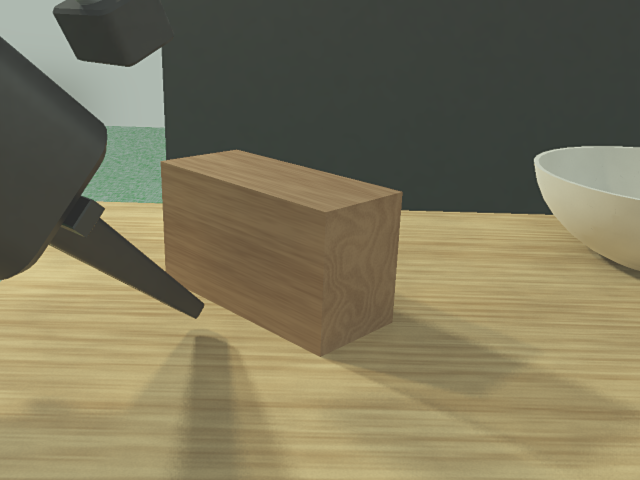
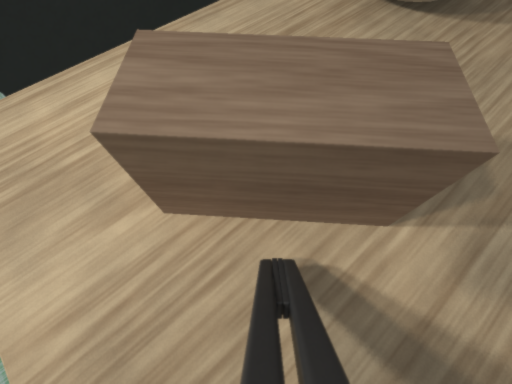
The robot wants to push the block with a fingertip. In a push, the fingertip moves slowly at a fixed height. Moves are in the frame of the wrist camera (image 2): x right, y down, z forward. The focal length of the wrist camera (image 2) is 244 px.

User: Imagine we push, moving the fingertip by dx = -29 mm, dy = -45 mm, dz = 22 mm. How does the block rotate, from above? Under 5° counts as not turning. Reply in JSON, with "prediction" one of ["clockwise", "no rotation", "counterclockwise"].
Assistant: {"prediction": "clockwise"}

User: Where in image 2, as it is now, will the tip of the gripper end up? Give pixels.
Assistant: [221, 173]

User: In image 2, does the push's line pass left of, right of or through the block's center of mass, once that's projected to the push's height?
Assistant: Left of it
